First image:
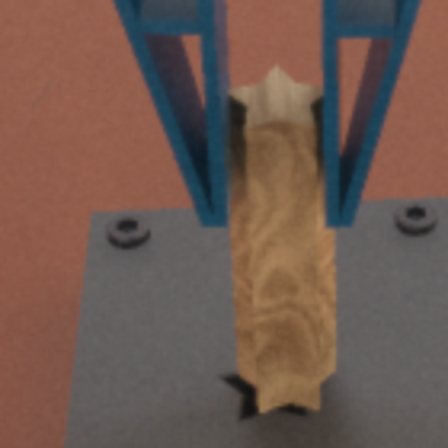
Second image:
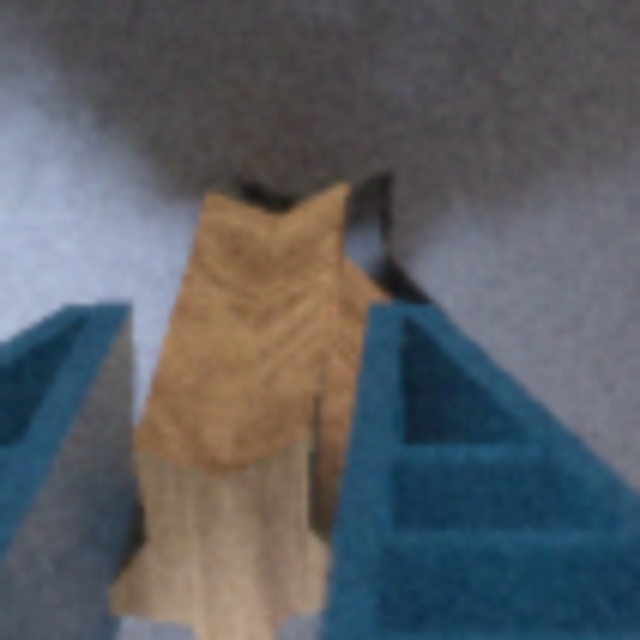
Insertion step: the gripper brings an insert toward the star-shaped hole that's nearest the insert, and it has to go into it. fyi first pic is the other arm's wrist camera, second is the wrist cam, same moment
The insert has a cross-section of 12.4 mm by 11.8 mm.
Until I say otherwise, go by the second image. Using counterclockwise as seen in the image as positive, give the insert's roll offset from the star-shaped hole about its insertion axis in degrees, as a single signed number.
2

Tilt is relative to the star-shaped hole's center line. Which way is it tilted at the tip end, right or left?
right

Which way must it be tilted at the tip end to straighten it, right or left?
left

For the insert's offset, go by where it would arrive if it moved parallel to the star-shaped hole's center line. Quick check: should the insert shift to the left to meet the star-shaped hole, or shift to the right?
It should shift to the right.

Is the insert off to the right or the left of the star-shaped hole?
It's off to the left.

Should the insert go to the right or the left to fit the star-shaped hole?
It should go to the right.
